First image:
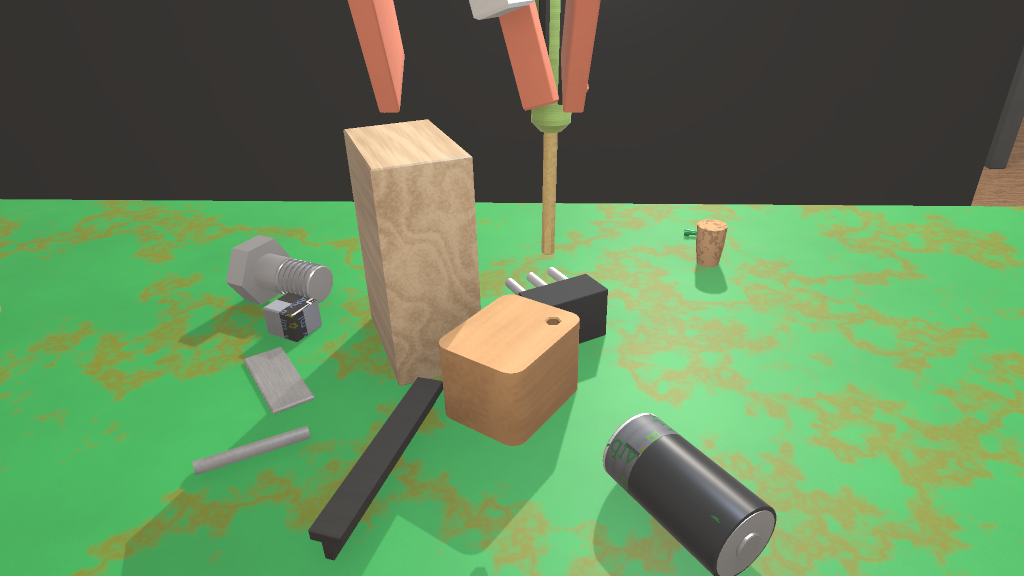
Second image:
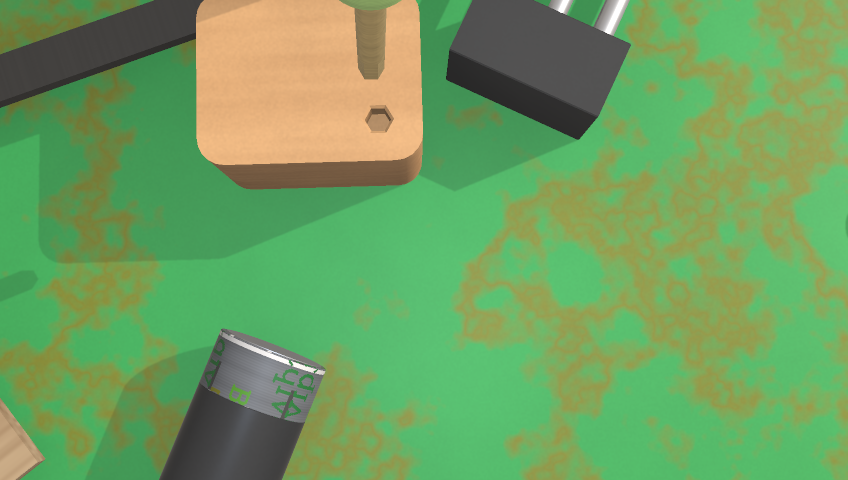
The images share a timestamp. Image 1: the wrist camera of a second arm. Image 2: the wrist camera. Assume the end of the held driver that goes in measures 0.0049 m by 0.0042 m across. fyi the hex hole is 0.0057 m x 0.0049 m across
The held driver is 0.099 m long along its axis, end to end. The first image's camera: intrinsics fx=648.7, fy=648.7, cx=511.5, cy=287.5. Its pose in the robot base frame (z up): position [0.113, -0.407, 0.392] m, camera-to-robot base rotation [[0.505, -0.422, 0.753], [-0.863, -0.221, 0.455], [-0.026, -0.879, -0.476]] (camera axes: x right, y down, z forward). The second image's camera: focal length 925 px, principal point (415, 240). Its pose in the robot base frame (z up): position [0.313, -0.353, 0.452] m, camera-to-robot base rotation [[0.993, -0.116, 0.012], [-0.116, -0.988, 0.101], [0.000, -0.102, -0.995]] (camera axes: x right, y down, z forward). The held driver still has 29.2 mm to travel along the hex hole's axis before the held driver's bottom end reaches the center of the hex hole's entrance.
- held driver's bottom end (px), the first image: (547, 253)
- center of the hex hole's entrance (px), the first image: (553, 320)
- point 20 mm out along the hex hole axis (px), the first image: (553, 276)
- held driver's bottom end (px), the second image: (371, 68)
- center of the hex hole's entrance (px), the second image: (377, 119)
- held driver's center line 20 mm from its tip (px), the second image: (370, 33)
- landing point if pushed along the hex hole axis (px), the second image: (377, 107)
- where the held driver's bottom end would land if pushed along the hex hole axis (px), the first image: (547, 319)
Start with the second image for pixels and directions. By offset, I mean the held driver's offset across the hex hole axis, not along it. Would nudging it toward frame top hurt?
Yes
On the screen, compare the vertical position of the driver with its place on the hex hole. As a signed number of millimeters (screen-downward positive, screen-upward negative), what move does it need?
+2.5 mm
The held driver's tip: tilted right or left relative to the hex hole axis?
left
